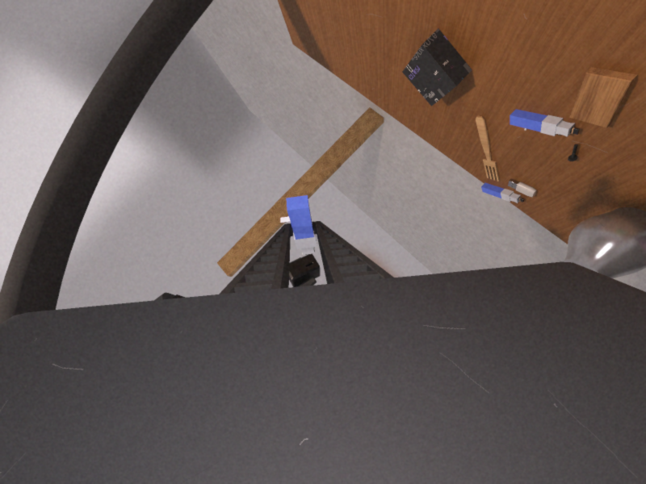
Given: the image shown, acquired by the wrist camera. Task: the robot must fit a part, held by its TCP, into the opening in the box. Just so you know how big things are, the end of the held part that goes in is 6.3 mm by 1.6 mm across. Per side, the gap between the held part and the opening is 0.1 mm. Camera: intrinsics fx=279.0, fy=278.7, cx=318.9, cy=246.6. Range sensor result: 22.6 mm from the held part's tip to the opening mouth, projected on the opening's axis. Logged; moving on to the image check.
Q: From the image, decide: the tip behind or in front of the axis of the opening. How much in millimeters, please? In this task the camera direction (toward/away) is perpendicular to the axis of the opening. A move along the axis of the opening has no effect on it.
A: In front, 4.0 mm
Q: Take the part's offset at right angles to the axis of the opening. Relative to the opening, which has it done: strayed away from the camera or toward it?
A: toward
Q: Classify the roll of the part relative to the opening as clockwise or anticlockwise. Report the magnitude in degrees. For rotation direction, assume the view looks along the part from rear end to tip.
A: Can't tell exactly from this view: somewhere between 35.0° clockwise and 2.0° anticlockwise. A closer look or another angle would help.
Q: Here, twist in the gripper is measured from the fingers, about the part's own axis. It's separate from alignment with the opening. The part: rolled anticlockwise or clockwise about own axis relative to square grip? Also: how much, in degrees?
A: Hard to tell from this view: somewhere between 17.0° clockwise and 20.0° anticlockwise. I'd look again from closer, or from another side.
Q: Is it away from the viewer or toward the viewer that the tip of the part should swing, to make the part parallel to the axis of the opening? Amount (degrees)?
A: Toward, 5.1°
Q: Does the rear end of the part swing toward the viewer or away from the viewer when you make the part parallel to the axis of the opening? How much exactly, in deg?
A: Away, 5.1°
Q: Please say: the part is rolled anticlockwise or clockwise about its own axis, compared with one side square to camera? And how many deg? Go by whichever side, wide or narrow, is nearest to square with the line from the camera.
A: Hard to tell from this view: probably between 30.0° clockwise and 7.0° anticlockwise. I'd look again from closer, or from another side.
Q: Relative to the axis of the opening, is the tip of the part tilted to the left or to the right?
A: Right
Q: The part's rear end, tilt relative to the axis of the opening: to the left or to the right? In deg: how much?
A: Left, 3.9°
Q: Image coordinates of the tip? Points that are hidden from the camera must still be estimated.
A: (309, 253)
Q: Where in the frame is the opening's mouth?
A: (309, 264)
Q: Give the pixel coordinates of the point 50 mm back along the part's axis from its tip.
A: (300, 214)
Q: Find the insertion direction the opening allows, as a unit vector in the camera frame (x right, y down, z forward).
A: [0.02, 0.57, 0.82]
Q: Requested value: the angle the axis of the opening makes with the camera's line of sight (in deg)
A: 31.2°
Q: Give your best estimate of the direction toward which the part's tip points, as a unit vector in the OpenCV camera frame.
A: [0.08, 0.49, 0.87]
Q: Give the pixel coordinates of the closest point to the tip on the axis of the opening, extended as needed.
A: (308, 249)
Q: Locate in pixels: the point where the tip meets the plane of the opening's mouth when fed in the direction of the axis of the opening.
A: (310, 268)
